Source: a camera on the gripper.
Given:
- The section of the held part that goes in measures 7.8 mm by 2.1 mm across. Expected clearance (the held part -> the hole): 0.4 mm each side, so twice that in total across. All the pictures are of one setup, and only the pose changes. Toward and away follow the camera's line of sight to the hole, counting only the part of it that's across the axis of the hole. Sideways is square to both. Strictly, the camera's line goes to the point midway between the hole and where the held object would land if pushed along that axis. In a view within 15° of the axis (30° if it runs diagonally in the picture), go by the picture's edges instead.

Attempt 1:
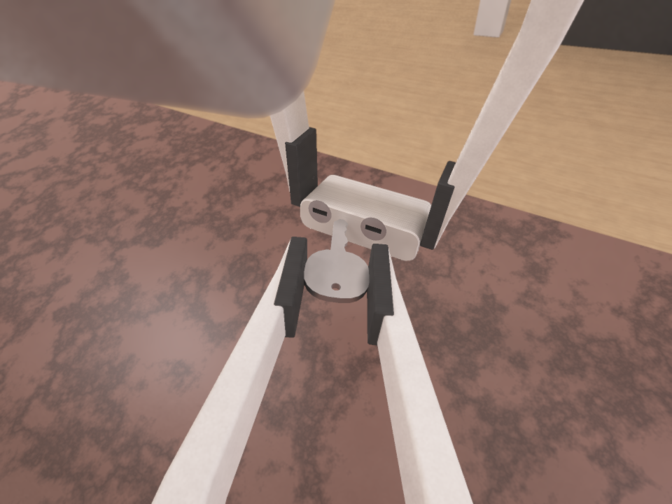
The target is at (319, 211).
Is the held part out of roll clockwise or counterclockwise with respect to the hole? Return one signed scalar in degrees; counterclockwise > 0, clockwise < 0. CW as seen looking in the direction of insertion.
-4
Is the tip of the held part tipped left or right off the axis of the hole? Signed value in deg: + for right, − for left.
-19
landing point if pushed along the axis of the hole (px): (341, 220)
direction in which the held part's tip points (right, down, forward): [0.06, -0.67, 0.74]
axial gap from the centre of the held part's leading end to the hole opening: 0.6 mm

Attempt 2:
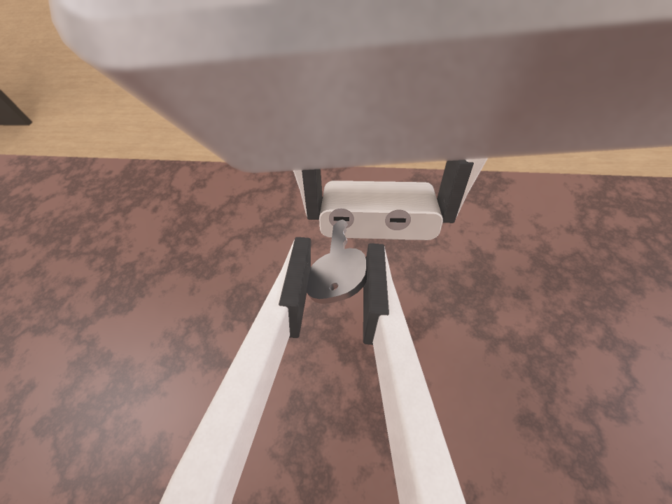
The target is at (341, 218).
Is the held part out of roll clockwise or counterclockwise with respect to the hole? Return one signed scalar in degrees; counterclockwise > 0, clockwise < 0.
22
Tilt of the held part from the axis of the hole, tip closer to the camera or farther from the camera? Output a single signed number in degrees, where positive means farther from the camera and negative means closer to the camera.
1
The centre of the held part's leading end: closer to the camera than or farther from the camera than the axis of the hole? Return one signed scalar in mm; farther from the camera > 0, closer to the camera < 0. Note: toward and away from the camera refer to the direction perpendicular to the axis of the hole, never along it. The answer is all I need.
-3.0
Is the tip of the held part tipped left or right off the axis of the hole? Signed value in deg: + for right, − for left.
0
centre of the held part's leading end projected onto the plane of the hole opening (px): (341, 214)
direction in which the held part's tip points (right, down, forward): [0.06, -0.66, 0.75]
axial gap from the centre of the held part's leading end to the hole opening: 6.6 mm

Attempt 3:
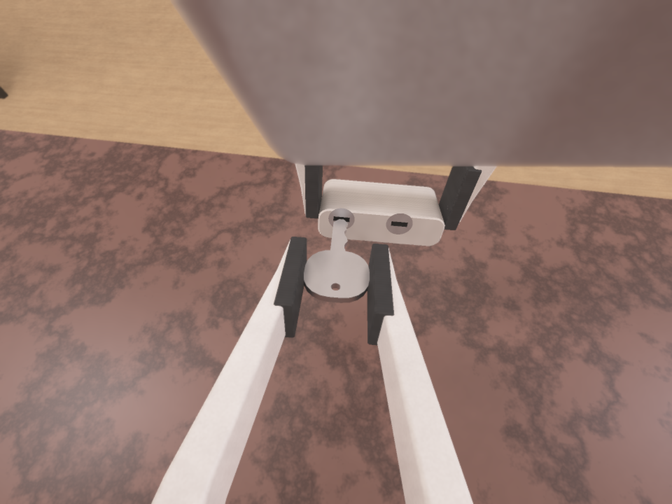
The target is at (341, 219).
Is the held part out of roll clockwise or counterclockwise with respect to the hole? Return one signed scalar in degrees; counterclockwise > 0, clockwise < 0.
0
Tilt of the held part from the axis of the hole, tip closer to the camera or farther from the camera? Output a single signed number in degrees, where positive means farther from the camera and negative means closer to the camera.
0
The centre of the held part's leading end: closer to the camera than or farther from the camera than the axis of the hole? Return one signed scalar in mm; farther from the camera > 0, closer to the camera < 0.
0.0
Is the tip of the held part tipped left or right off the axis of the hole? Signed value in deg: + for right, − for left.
0
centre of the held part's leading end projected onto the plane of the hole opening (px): (341, 219)
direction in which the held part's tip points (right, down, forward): [0.06, -0.67, 0.74]
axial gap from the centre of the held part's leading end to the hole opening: 1.6 mm

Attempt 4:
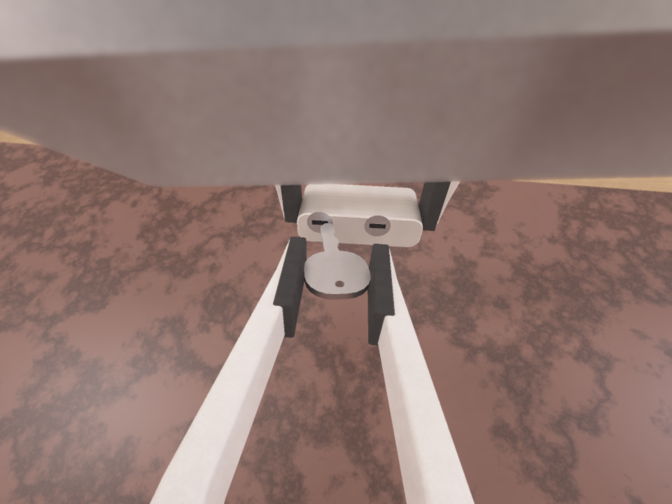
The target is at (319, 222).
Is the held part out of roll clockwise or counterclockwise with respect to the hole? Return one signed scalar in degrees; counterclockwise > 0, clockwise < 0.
-2
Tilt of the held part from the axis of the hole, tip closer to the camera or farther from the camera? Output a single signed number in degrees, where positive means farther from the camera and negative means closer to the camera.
6
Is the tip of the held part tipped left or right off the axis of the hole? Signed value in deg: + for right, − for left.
-10
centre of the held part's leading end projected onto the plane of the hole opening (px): (327, 223)
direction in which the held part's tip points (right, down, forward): [-0.12, -0.60, 0.79]
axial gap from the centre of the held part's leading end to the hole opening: 1.5 mm
